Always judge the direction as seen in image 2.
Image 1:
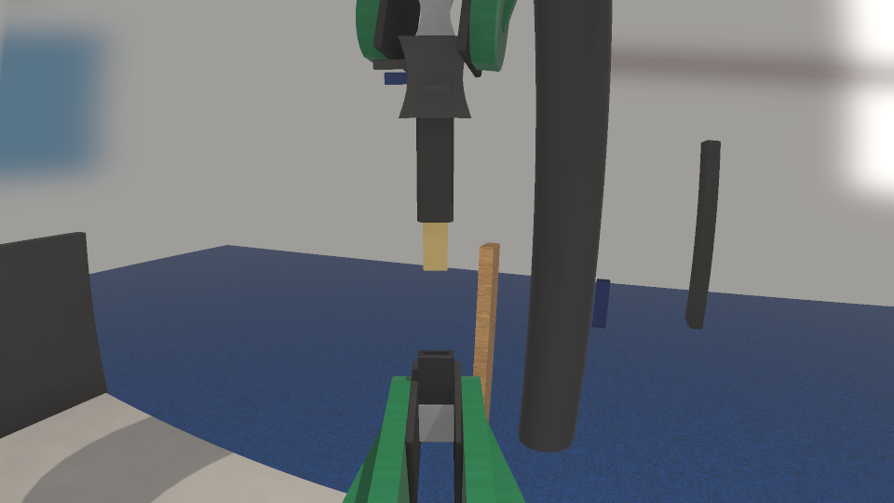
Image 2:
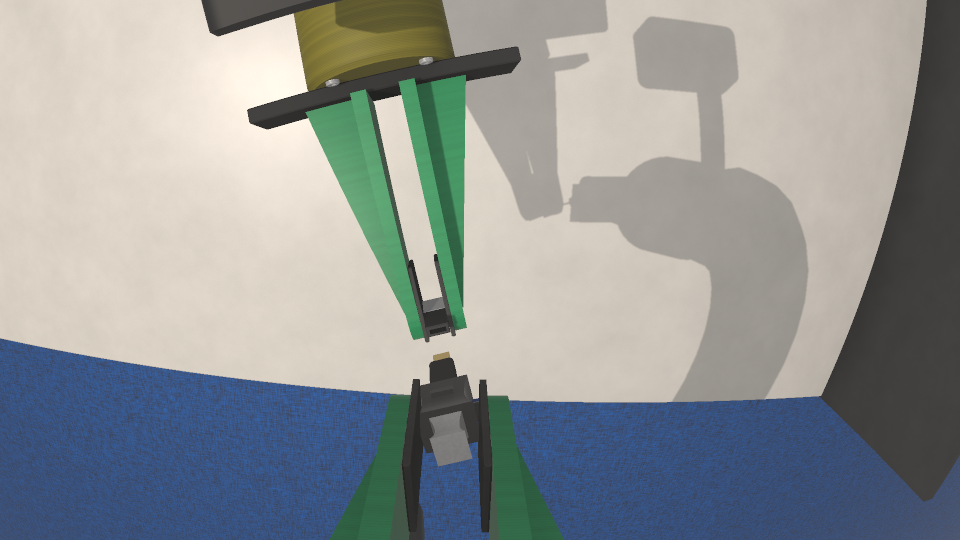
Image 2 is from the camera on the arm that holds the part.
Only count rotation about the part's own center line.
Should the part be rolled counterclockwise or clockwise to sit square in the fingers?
clockwise
